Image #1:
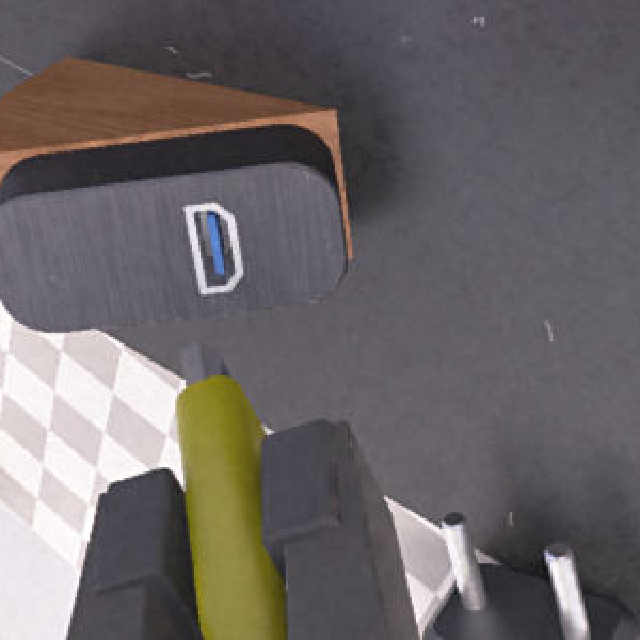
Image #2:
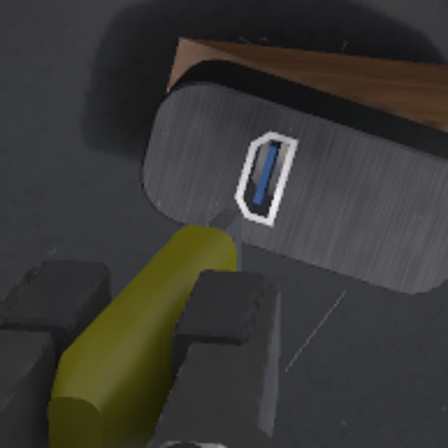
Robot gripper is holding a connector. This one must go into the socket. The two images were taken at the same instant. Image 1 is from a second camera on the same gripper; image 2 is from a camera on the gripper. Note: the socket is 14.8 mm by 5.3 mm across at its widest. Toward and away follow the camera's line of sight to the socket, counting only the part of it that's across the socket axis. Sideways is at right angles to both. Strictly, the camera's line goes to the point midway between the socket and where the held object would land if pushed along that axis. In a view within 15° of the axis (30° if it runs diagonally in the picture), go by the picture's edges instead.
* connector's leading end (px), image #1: [215, 379]
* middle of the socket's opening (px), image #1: [215, 248]
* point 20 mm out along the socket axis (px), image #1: [215, 325]
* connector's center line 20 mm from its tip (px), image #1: [233, 483]
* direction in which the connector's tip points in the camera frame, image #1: [-0.10, -0.39, 0.91]
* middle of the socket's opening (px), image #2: [264, 177]
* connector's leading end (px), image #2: [227, 251]
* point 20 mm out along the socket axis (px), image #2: [240, 225]
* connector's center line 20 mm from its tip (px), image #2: [177, 313]
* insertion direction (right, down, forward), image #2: [0.05, -0.37, 0.93]
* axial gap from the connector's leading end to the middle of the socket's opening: 3.10 cm
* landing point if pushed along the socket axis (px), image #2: [265, 173]
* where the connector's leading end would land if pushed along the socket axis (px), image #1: [216, 252]
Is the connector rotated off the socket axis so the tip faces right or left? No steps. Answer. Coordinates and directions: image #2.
right
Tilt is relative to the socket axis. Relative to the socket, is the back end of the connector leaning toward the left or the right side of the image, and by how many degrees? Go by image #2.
Toward the left side, 6.6 degrees
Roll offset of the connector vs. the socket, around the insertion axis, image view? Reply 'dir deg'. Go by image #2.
ccw 14.8
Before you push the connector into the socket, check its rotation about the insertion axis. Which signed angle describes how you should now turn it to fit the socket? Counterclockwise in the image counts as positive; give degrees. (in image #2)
-14.8°
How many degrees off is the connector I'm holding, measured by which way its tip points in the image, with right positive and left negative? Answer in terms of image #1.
-6.6°
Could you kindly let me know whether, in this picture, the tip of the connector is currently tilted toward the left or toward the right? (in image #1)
The tip is tilted toward the left.
